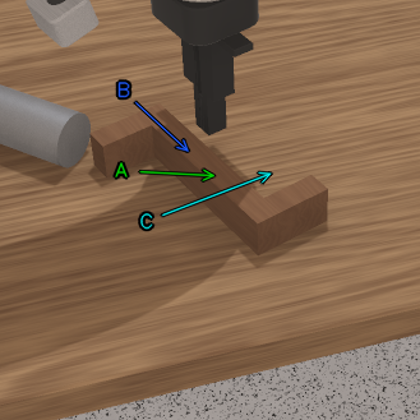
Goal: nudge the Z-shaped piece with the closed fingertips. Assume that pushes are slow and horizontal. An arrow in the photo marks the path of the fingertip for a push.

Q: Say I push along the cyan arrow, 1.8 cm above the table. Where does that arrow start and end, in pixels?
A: From (162, 215) to (270, 173)

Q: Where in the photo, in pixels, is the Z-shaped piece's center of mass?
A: (206, 176)

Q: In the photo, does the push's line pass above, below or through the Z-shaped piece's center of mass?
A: Below it

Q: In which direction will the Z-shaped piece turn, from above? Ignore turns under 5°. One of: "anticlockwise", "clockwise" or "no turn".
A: anticlockwise
